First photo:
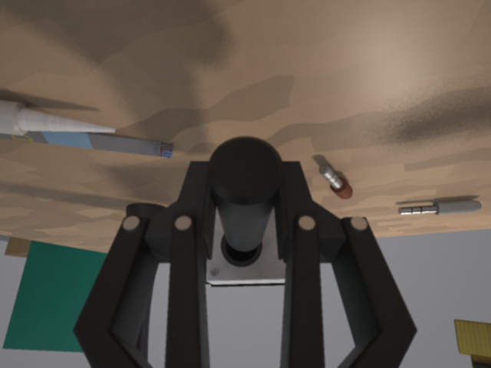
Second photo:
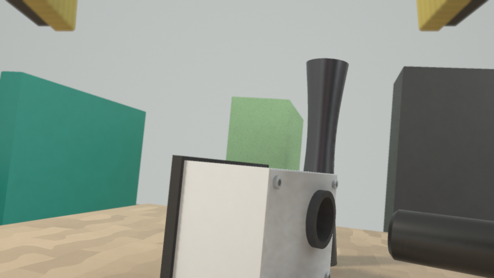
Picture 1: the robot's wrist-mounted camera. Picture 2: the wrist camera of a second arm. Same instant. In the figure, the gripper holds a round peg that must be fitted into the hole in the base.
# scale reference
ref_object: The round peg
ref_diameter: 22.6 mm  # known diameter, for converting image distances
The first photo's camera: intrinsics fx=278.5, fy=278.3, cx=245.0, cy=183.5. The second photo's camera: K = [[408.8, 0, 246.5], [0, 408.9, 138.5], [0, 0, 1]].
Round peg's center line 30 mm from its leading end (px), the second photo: [467, 245]
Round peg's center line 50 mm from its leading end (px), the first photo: [244, 206]
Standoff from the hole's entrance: 33 mm
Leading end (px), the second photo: [392, 233]
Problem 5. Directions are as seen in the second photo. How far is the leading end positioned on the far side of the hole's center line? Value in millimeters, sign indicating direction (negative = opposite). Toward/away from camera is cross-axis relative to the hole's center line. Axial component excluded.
-2
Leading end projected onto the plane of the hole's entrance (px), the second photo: [323, 222]
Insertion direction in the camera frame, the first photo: [0.00, 0.38, 0.92]
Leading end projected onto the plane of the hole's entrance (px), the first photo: [244, 242]
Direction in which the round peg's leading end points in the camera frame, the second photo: [-0.84, -0.04, 0.55]
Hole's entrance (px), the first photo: [241, 244]
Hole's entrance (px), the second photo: [325, 219]
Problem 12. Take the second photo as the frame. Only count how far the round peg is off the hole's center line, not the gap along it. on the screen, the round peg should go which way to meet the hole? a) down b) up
b
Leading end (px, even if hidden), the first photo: [244, 232]
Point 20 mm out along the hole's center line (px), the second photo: [365, 225]
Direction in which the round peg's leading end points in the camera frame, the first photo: [-0.01, 0.37, 0.93]
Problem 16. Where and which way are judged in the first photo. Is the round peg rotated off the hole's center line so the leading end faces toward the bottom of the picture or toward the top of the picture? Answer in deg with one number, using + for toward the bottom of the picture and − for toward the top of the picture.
0
